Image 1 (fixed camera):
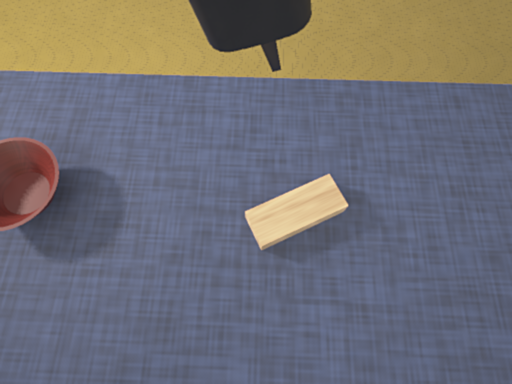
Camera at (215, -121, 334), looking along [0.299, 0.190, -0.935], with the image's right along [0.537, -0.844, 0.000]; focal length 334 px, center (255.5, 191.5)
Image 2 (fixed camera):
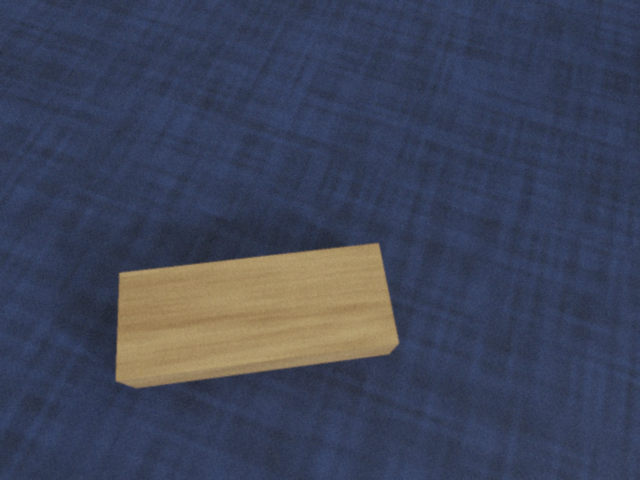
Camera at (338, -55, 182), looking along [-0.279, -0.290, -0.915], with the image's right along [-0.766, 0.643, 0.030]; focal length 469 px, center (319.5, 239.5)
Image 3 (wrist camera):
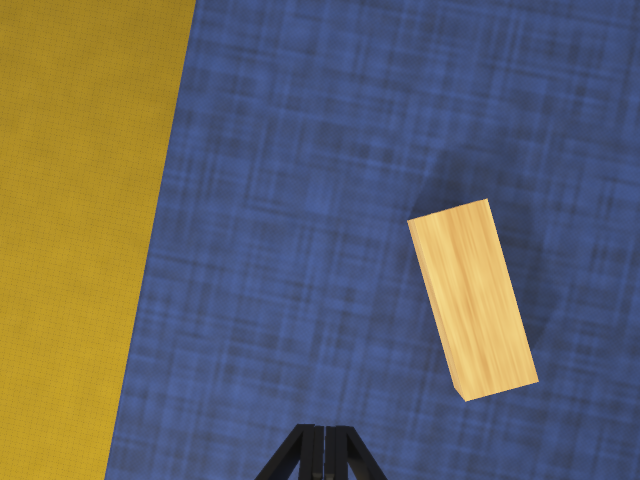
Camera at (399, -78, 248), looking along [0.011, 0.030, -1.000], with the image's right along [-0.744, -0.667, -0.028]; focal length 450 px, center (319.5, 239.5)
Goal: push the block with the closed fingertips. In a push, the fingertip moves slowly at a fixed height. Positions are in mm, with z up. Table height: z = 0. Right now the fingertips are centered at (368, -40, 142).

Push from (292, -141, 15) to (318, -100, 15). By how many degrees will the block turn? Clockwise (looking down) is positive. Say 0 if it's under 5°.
22
